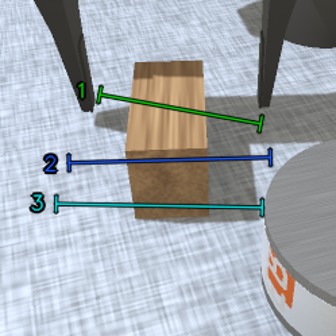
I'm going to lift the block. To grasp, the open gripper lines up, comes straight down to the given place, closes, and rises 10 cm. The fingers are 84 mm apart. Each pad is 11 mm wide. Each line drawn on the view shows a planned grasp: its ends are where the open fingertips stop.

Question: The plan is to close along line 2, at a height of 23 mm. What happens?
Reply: It's held firmly, and lifts cleanly.
